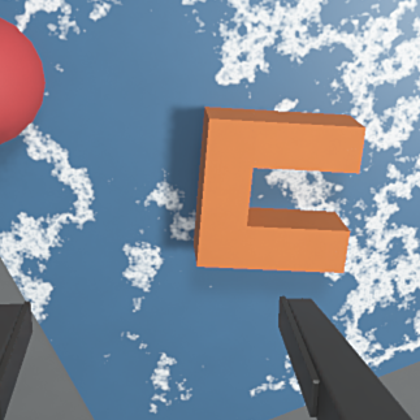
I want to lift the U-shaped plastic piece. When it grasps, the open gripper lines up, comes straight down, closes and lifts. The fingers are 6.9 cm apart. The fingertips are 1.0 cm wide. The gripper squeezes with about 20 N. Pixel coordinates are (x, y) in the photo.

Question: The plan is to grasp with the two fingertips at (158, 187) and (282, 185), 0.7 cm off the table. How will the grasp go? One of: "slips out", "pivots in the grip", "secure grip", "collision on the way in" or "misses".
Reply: secure grip
